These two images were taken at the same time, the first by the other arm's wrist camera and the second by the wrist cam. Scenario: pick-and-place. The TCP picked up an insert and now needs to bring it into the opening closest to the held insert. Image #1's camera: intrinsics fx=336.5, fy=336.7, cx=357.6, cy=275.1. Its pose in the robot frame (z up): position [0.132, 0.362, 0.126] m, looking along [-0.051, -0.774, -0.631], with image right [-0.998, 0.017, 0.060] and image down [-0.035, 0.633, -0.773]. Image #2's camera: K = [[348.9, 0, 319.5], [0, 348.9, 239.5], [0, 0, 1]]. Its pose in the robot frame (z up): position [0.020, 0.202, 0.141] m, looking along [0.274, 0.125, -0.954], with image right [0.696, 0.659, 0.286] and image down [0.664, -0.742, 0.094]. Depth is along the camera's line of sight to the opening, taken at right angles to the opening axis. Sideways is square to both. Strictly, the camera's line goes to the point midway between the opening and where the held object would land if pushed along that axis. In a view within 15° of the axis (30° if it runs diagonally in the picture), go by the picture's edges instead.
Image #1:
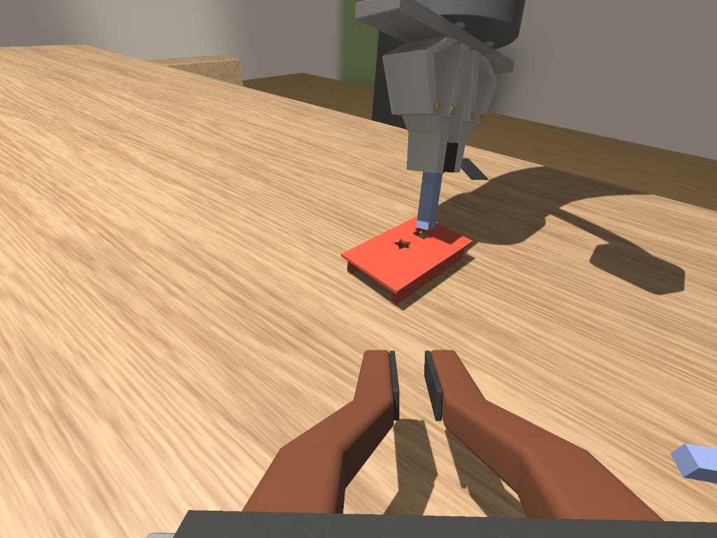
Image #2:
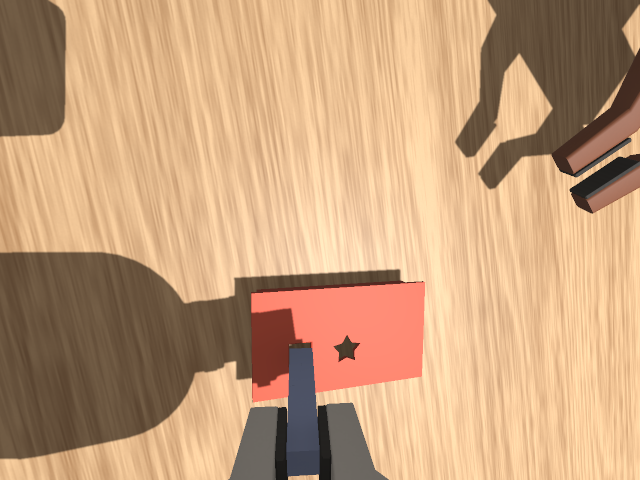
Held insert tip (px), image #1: [425, 227]
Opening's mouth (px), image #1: [422, 233]
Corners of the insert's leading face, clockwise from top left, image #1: [416, 227], [423, 225], [434, 228], [427, 230]
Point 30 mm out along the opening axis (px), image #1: [431, 189]
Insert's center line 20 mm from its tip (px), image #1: [429, 195]
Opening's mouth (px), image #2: [300, 354]
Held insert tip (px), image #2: [301, 357]
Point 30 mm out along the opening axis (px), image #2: [323, 394]
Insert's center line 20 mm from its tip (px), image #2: [302, 397]
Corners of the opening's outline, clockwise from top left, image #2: [289, 345], [311, 342], [311, 364], [289, 367]
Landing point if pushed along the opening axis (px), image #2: [298, 353]
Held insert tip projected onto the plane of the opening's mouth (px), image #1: [424, 233]

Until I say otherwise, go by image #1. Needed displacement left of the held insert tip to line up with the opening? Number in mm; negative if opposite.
1.1

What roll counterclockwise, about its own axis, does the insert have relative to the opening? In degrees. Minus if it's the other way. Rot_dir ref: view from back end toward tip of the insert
3

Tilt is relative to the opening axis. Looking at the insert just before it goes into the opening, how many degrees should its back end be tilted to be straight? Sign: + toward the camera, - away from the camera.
+18°

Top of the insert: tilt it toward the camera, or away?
Toward
